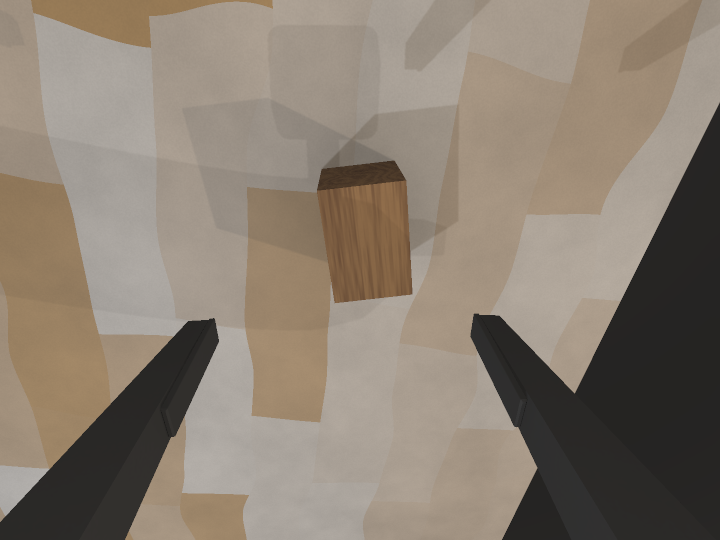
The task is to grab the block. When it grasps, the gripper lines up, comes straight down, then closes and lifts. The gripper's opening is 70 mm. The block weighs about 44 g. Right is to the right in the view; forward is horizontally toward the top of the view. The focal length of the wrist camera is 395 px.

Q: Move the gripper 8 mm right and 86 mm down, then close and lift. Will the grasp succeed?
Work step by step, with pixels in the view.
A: Open fingertips: [286, 222] and [434, 221]
Their height above the table: 16 mm
Way in: clear.
The fingers overlap it by 24 mm from their tips.
Width at the pads: 36 mm
Once gripped, the pads press on it about 5° from head-on.
Weight: about 44 g
Center of mass: [365, 229], 2 mm horizontally from the middle of where it's gripped
The pads can hold that.
Answer: Yes.

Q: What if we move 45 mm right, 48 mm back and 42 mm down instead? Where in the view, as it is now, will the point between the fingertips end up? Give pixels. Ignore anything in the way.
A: [452, 361]

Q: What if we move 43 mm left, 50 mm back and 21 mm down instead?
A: [231, 407]

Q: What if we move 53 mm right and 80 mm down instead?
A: [460, 225]

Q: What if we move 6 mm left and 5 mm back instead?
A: [325, 343]
